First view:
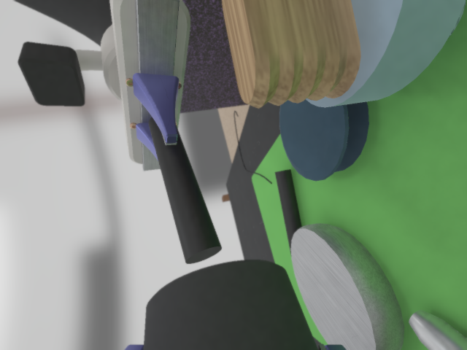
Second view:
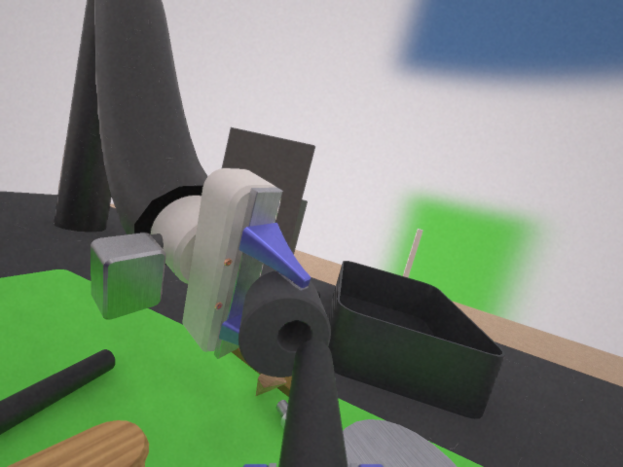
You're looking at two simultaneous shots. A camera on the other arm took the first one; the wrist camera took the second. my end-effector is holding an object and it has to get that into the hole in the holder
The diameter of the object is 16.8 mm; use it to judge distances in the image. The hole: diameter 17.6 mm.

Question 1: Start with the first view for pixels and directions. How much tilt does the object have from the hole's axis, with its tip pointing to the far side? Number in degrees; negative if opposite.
12.1
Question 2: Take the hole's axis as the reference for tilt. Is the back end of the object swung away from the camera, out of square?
No
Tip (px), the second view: (313, 358)
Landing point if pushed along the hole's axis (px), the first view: (210, 303)
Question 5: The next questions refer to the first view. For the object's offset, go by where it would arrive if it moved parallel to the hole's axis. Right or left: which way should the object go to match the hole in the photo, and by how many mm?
Right, 2 mm
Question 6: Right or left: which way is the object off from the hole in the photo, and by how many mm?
Left, 2 mm
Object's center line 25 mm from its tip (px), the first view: (188, 207)
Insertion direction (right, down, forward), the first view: [0.23, 0.67, -0.71]
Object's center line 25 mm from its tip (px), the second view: (313, 390)
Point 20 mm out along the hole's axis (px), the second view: (299, 362)
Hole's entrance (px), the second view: (295, 336)
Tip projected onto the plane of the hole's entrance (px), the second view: (307, 334)
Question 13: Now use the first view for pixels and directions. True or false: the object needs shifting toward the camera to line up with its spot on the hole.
True
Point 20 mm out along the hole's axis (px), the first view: (208, 245)
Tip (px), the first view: (204, 255)
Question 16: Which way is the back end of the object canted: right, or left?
It's canted left.
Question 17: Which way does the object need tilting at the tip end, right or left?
Left
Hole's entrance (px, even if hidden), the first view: (216, 296)
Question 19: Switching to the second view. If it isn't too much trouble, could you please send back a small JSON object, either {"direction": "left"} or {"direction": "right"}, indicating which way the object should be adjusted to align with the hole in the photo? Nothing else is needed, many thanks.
{"direction": "left"}
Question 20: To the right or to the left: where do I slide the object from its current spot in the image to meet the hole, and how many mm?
To the left, 6 mm
